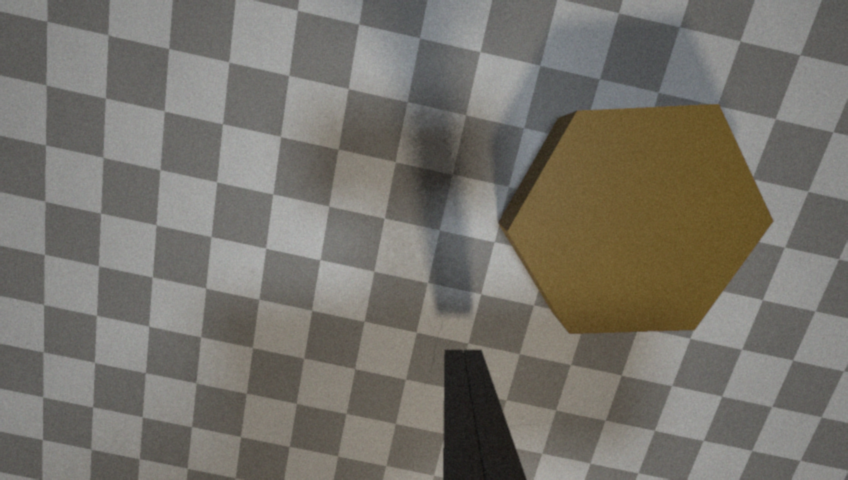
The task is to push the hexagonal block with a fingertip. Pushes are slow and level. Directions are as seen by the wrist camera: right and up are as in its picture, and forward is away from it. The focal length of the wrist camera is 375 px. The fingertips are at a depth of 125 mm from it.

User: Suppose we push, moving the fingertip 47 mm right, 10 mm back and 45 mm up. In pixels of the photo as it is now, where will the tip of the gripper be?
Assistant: [620, 227]

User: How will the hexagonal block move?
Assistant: It slides along with almost no turn.

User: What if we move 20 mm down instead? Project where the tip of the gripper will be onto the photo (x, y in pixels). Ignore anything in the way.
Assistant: [463, 425]
